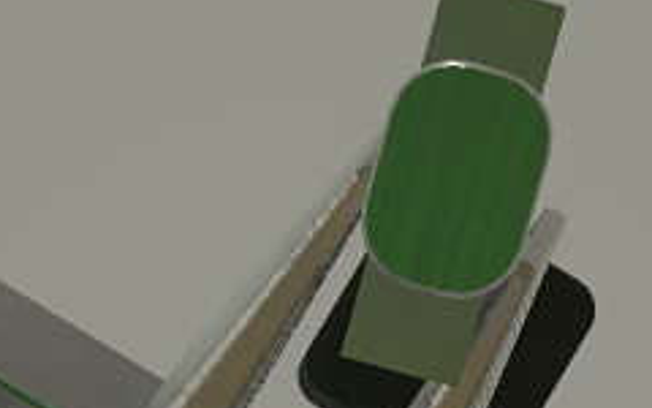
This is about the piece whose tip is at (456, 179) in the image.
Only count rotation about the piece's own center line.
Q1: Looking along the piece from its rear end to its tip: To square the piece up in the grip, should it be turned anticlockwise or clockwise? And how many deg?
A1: Anticlockwise, 16°
